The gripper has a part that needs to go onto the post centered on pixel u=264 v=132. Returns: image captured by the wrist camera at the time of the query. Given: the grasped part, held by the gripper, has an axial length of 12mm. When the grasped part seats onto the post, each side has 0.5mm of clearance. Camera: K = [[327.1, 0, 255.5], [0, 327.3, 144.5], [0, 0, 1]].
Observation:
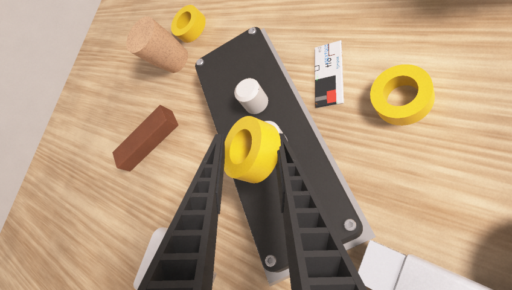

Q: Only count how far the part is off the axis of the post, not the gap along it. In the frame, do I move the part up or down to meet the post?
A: up
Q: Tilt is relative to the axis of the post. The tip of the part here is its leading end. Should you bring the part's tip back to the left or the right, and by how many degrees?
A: The left, 29°
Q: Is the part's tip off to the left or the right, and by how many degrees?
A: The right, 29°
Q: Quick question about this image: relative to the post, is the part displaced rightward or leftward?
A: It's displaced rightward.
